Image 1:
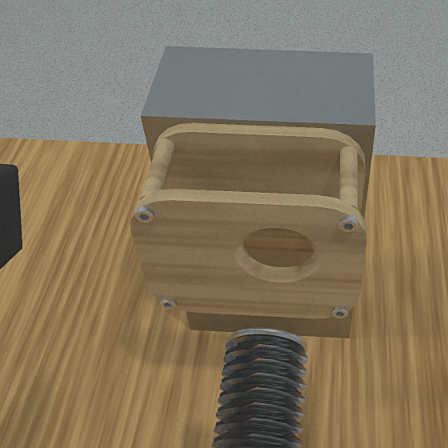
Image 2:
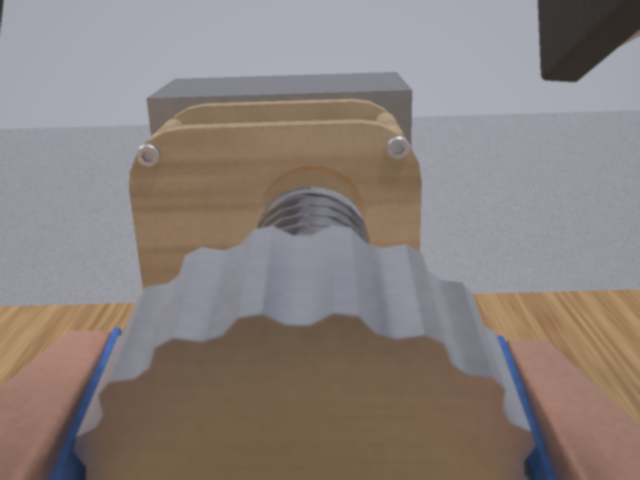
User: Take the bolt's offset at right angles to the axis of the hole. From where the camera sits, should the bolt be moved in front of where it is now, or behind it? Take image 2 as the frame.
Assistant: behind
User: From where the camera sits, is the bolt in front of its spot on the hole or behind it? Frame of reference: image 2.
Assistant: in front
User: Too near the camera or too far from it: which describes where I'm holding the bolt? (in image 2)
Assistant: Too near the camera.
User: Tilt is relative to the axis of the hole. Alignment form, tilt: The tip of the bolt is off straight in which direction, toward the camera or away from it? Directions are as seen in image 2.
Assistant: The tip is off straight by 9.4° toward the camera.
